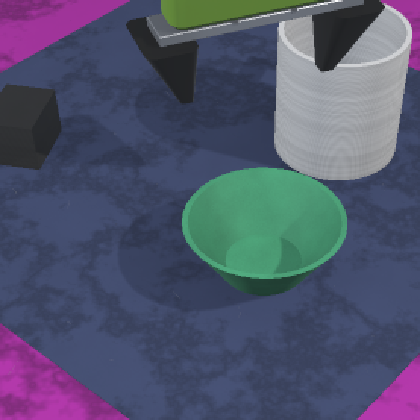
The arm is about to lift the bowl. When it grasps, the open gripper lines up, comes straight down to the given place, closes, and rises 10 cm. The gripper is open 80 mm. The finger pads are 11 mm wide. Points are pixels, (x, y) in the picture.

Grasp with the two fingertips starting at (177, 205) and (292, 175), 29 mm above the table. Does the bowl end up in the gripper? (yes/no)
no
